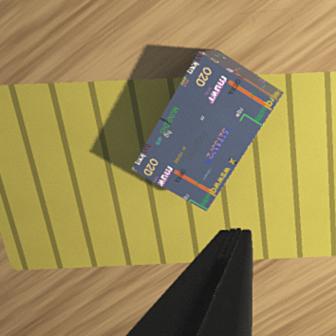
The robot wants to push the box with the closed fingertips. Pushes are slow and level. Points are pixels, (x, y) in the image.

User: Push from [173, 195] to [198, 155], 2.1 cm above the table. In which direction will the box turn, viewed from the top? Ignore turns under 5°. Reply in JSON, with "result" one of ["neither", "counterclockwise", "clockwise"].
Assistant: {"result": "neither"}
